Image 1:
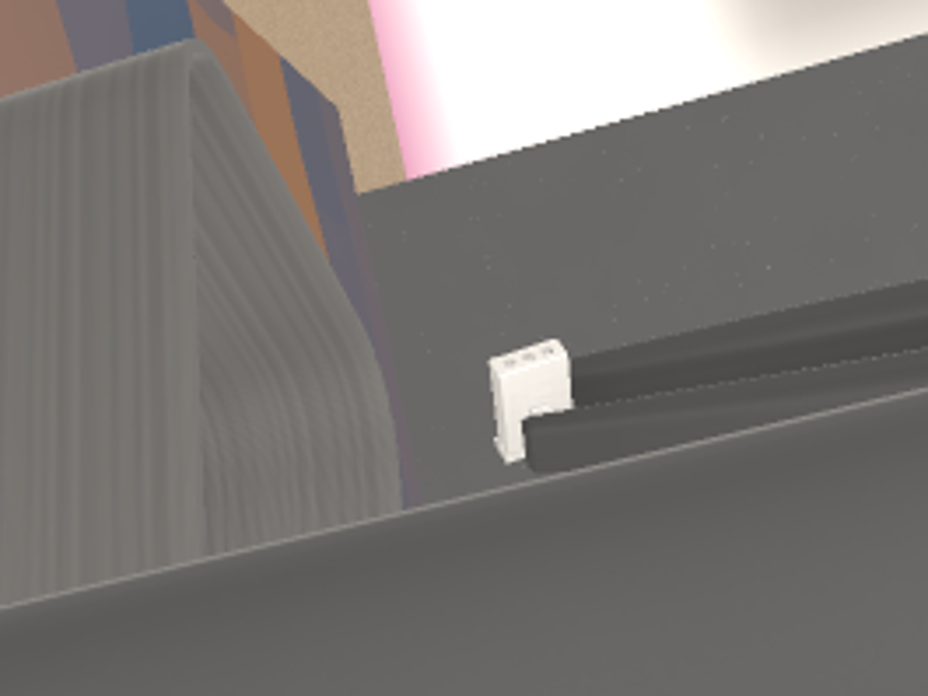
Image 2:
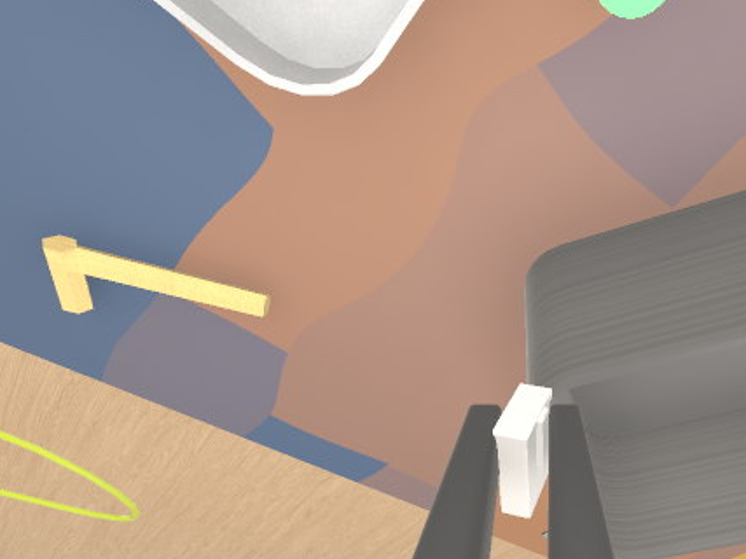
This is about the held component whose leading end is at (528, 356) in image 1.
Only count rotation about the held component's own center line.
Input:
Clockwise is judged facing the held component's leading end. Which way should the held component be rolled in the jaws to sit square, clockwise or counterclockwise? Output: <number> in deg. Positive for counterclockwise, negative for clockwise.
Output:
-16

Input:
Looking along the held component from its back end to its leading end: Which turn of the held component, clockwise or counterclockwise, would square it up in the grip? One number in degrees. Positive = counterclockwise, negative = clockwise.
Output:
16

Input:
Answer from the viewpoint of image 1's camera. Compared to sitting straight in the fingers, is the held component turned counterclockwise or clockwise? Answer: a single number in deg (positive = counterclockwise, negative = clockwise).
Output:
16
